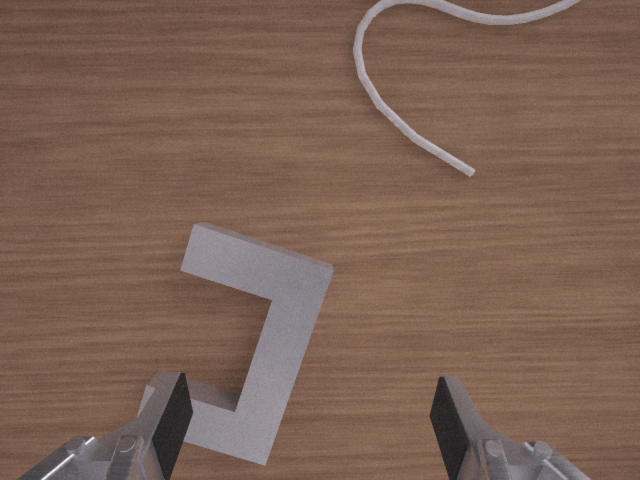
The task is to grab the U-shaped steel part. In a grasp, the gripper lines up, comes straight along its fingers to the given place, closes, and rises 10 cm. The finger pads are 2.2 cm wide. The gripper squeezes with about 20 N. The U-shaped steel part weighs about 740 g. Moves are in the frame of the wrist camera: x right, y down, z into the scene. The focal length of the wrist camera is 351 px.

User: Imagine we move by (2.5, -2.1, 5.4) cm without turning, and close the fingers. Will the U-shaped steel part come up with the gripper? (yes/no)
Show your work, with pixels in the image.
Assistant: Open fingertips: (273, 311) and (448, 314)
Their height above the table: 1.4 cm
Way in: a finger hits the U-shaped steel part at (260, 336).
Answer: no

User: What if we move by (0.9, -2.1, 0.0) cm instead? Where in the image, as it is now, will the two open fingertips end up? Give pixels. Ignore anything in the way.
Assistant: (213, 339) and (457, 343)

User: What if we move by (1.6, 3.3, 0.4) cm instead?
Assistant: (234, 473) and (471, 475)

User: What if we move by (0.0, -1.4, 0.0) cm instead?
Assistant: (189, 357) and (433, 361)

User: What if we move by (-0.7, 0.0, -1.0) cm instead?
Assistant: (160, 406) and (423, 409)
